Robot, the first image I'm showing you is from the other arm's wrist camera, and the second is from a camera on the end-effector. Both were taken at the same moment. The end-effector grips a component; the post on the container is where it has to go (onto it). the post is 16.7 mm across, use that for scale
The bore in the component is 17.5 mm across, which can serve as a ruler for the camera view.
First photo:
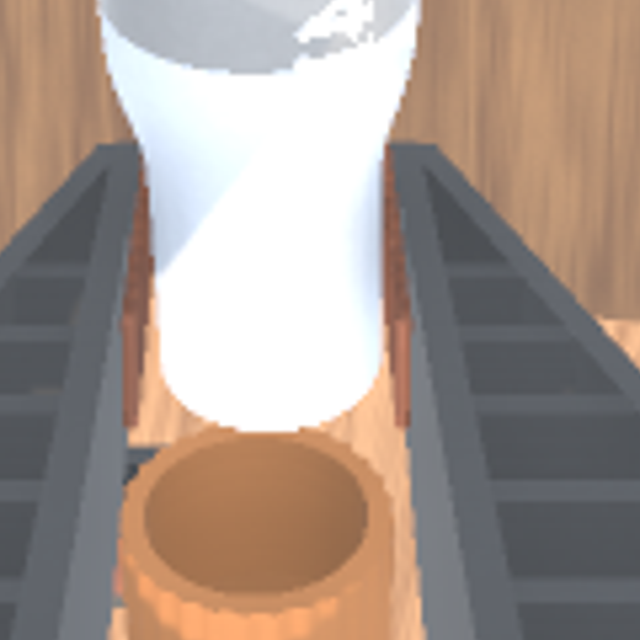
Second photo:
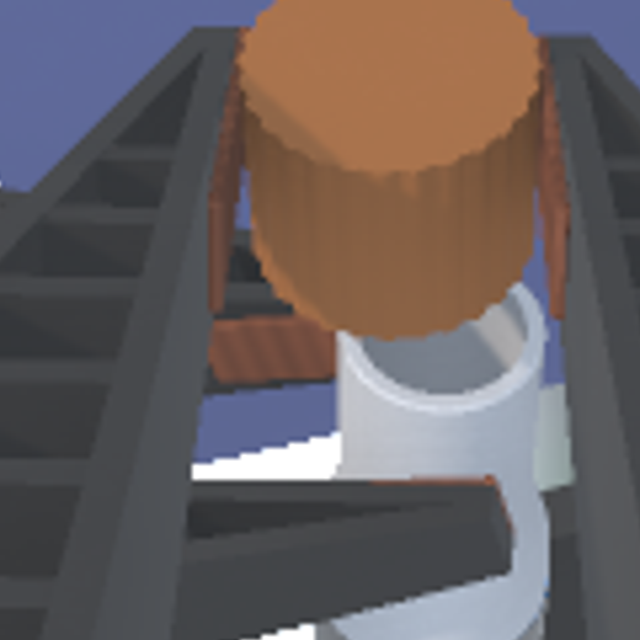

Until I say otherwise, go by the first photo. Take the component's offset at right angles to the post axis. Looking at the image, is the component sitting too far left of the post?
Yes
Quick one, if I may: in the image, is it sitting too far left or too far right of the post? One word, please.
left
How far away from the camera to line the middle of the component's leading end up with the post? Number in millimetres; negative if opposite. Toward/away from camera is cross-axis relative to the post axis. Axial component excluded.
3.9
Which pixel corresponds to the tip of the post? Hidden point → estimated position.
(271, 356)
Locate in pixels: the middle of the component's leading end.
(256, 513)
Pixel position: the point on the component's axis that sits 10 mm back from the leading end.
(258, 603)
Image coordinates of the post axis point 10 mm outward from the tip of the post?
(274, 451)
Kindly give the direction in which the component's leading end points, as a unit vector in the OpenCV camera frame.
[-0.02, -0.81, -0.58]
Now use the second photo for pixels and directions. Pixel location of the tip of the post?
(442, 327)
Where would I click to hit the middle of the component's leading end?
(394, 230)
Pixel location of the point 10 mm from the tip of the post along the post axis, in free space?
(446, 244)
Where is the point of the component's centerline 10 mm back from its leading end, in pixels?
(391, 140)
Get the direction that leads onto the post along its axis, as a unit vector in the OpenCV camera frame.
[-0.03, 0.72, 0.70]
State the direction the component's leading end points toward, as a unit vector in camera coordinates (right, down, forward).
[0.01, 0.71, 0.70]
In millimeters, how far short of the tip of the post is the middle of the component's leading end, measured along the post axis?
12.8 mm
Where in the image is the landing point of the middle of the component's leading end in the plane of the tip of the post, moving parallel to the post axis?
(391, 336)
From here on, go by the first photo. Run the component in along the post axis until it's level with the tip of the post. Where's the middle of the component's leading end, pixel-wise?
(250, 393)
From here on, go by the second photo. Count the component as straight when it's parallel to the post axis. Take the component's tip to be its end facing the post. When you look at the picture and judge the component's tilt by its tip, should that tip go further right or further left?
The tip should go further left.
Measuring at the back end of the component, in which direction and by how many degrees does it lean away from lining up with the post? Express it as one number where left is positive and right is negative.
+2°
